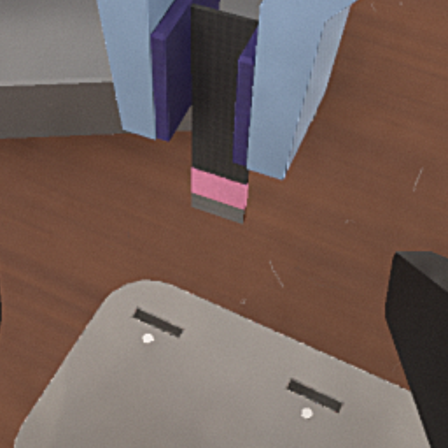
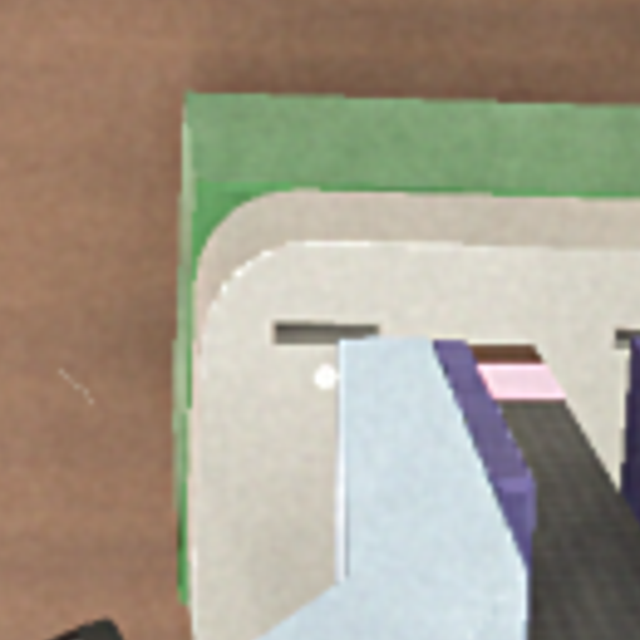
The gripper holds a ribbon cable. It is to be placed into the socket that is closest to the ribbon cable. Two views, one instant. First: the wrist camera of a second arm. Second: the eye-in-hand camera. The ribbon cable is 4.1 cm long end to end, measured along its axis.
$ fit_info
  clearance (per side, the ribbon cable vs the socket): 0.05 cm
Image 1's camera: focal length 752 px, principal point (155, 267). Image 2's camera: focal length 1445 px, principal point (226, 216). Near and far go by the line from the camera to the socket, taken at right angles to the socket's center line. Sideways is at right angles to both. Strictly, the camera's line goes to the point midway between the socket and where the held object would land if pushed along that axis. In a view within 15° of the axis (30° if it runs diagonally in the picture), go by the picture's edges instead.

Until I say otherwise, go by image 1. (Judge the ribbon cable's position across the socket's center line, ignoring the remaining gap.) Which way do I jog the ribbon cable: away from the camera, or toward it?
toward
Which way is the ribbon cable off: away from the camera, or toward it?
away
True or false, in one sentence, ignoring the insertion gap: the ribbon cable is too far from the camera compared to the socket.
True, it is too far from the camera.
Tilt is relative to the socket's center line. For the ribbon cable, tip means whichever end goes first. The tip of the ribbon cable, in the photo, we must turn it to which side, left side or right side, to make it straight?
left
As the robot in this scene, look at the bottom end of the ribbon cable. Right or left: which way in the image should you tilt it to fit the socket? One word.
left
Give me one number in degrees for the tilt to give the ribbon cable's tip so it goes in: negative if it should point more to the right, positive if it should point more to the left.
+2°
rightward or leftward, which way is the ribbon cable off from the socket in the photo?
rightward
